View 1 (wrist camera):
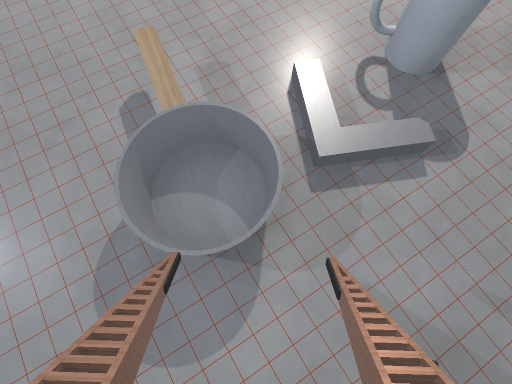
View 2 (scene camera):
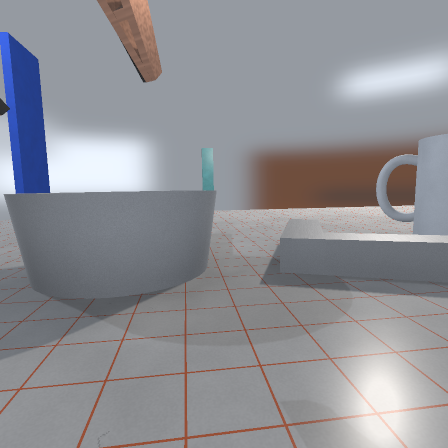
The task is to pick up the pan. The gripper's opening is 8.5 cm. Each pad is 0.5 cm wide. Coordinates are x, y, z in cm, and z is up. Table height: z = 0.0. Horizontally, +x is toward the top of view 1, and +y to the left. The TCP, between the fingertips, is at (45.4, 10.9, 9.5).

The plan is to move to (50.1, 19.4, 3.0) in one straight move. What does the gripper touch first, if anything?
The pan
